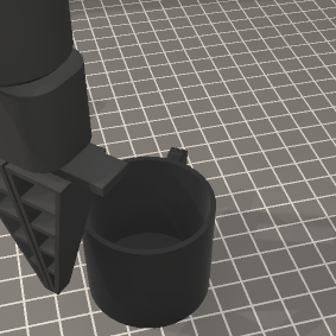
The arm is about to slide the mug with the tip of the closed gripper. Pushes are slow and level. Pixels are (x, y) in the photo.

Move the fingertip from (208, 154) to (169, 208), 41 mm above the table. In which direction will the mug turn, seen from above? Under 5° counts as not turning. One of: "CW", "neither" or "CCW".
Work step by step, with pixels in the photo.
In the photo, it goes mostly down.
The center of mass is at (151, 242). Projected to the push's height, it's at (150, 232).
The push's line passes through the center of mass.
Pushing down, through the center of mass, slides it with almost no turn.
Answer: neither
